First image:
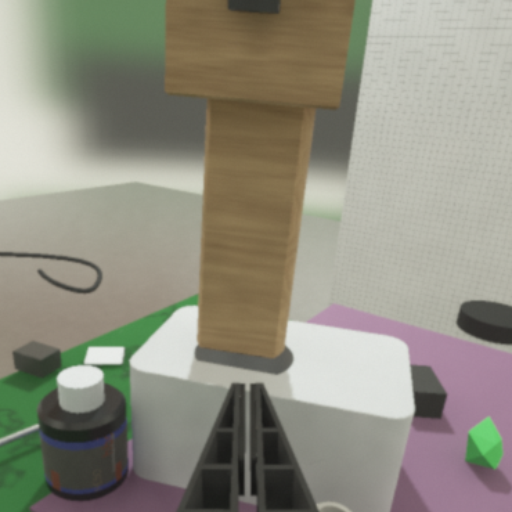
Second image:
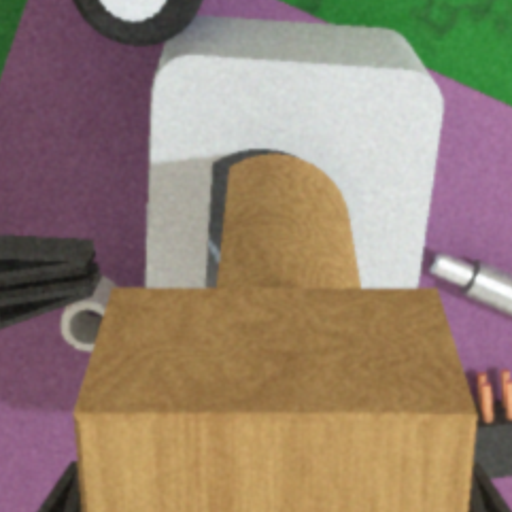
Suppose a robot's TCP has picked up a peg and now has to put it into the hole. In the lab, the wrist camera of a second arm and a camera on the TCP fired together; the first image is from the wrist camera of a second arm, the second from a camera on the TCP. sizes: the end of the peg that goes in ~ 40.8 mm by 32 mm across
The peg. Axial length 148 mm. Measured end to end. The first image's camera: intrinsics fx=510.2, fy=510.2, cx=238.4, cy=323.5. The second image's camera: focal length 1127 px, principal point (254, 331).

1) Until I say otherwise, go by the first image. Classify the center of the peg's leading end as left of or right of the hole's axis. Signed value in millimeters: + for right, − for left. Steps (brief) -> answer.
Tip at (240, 342), hole at (244, 353)
Gap along the axis ≈ 3.4 mm
Pushed straight in, it lands at (240, 349)
Its miss has a component of 4.1 px left
Scale that way ≈ 2.17 px/mm
Offset = 4.1 / 2.17 = 1.9 mm
Answer: -1.9
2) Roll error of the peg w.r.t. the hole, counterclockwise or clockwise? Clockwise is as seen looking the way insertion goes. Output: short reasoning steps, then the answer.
Across its tip, its midline runs from (200, 336) to (281, 348)
Matched to the hole, that would run from (201, 335) to (281, 350)
So it's rolled about 4° counterclockwise
Answer: counterclockwise
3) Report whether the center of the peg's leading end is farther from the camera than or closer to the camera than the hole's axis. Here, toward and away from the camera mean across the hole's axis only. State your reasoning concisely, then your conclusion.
The first image: tip at (240, 342), hole at (244, 353)
The second image: tip at (273, 225), hole at (260, 229)
Let g be the gap along the axis, d the offset away from the first image's camera, and s the offset to the right in the first image
s ≈ -1.9 mm
In the first image it looks 4.9 mm out along the axis: 0.89 g + 0.47 d = 4.9
In the second image it looks 3.8 mm across the axis (right is positive): 1.0 d + 0.1 s = 3.8
Solving: g = 3.4 mm, d = 4.0 mm
Answer: farther
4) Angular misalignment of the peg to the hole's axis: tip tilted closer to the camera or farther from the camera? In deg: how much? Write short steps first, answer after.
If it were straight, the peg would be seen about 63° from end-on
It's seen about 62° from end-on
Its tail end leans 63 - 62 = 1° closer to the camera, so its tip points farther from the camera
Answer: farther, 1°
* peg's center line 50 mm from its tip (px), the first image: (249, 237)
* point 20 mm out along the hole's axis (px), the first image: (247, 313)
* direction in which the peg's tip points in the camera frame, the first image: [-0.07, 0.90, 0.44]
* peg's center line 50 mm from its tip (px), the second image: (274, 304)
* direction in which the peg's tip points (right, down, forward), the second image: [0.01, -0.45, 0.89]
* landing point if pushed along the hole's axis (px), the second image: (273, 221)
